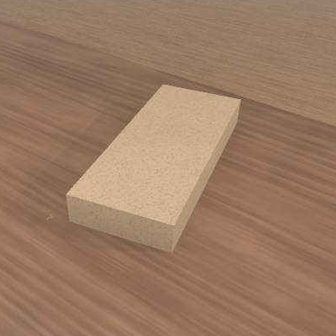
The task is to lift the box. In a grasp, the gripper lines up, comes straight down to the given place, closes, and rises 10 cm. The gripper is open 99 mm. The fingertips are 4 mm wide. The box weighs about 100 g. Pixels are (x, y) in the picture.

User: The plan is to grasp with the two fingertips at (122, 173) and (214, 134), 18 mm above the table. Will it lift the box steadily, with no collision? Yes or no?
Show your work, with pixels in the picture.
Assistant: Way in: a finger hits the box at (119, 164).
Answer: No
